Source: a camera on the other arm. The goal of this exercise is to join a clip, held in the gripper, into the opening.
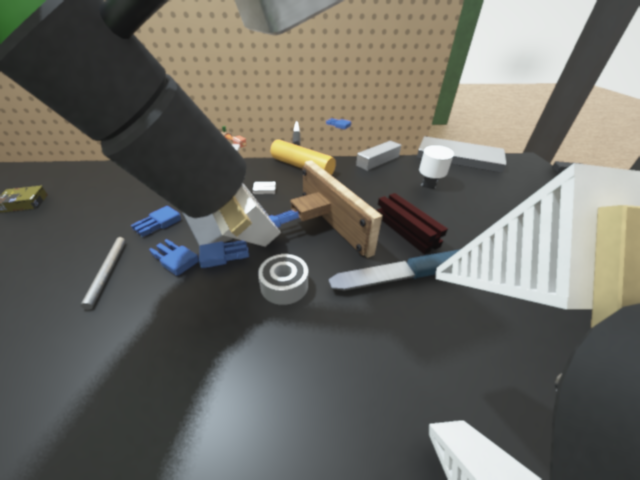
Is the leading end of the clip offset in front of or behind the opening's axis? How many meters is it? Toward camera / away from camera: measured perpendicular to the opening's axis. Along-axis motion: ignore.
Unclear from this view: somewhere between 0.007 m in front and 0.004 m behind. A closer look or another angle would help.

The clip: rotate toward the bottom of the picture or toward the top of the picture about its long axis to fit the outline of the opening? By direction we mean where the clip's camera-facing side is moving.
Down

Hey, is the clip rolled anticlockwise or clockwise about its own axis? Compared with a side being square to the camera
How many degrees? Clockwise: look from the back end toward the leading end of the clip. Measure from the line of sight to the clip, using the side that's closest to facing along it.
Clockwise, 11 degrees

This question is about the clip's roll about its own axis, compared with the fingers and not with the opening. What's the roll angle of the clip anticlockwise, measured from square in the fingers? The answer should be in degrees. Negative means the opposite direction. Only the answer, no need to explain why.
+27

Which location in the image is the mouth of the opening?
(296, 210)

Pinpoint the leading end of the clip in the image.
(295, 213)

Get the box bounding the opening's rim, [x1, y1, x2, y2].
[291, 202, 301, 219]

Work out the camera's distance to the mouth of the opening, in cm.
26.4 cm

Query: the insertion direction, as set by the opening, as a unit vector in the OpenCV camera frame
[0.87, -0.31, 0.38]

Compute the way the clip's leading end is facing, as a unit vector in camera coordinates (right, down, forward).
[0.88, -0.35, 0.32]

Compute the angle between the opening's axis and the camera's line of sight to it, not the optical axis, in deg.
69 degrees

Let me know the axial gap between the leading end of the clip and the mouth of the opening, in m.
0.001 m

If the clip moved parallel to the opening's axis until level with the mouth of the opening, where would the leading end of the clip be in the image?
(296, 213)

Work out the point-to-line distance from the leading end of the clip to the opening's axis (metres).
0.003 m
